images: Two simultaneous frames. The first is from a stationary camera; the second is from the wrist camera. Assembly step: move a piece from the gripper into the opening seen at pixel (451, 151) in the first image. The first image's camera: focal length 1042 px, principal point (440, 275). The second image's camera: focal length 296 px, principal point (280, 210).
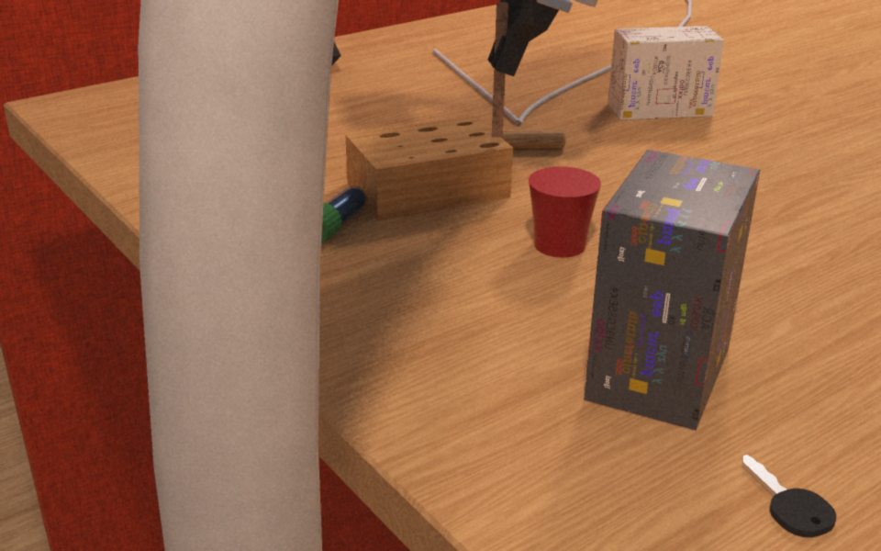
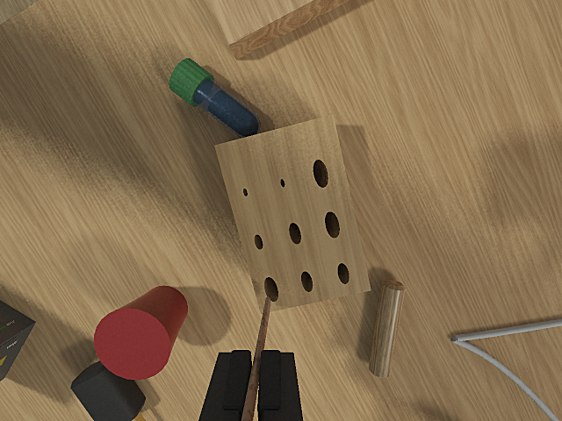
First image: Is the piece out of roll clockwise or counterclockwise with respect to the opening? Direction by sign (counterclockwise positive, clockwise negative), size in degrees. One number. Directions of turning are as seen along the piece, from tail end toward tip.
-14.1

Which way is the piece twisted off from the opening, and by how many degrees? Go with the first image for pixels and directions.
Clockwise, 14.1°

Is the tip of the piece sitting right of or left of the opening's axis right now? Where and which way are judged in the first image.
Right

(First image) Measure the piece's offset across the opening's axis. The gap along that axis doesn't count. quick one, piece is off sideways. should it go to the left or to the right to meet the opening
to the left

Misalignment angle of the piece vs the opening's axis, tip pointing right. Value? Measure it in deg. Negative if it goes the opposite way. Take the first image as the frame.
0.0

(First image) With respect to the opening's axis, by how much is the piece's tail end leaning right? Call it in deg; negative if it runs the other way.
0.0

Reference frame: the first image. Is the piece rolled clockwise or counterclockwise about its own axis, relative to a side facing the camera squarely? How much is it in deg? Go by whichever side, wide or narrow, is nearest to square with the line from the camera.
Can't tell exactly from this view: probably between 10.0° clockwise and 31.0° counterclockwise. A closer look or another angle would help.

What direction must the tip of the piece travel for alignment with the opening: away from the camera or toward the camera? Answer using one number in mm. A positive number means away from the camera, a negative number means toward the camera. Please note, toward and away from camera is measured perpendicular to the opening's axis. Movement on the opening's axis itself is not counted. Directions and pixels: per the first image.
-10.7

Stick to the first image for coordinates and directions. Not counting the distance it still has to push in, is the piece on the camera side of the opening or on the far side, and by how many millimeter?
On the far side, 10.7 mm.
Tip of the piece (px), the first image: (497, 136)
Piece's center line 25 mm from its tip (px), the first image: (498, 98)
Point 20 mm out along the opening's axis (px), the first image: (451, 120)
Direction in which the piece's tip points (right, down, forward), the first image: [-0.01, 0.87, 0.50]
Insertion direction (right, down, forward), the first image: [-0.01, 0.87, 0.50]
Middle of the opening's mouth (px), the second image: (258, 242)
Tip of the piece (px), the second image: (268, 302)
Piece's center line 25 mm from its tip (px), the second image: (263, 330)
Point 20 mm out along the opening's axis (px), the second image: (253, 254)
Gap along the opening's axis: 6.1 mm
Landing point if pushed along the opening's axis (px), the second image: (269, 297)
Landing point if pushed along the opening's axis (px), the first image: (496, 145)
